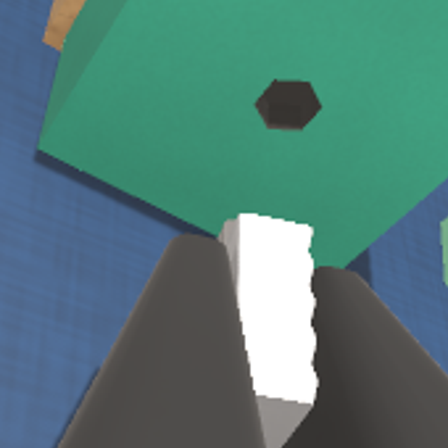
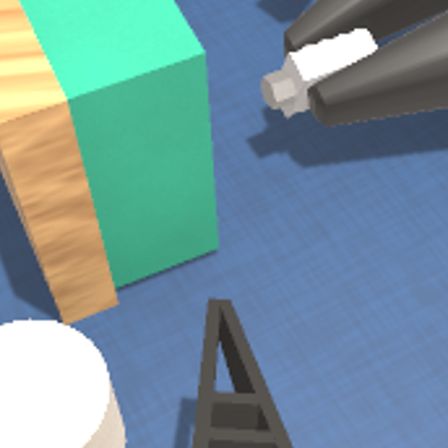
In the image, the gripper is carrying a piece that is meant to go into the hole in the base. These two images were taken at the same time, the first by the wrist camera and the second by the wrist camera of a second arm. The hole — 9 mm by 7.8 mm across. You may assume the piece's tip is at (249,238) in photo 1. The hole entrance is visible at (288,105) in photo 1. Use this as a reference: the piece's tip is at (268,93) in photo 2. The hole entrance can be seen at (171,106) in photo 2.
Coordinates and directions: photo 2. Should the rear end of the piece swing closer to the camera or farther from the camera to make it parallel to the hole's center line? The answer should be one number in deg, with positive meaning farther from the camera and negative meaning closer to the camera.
-4
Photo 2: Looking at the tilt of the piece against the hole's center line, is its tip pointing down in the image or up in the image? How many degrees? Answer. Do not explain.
0 deg
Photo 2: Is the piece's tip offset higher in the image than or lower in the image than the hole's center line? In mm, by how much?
lower, 4.6 mm
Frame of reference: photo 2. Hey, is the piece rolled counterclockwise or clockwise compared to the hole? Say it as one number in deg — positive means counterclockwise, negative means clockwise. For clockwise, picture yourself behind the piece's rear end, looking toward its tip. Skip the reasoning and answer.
17
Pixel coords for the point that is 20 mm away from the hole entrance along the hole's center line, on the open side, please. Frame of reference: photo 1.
(289,212)
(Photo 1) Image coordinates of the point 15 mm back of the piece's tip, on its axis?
(248,344)
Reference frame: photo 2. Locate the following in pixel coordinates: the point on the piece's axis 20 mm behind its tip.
(339,67)
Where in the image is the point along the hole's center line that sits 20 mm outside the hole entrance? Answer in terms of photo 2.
(249,79)
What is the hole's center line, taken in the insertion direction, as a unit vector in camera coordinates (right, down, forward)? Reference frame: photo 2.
[-0.91, 0.36, -0.22]
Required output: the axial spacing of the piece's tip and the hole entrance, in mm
23.4 mm
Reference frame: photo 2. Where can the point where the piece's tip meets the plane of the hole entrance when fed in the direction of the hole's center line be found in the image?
(177,125)
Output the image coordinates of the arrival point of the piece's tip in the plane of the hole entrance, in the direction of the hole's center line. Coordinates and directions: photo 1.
(253,112)
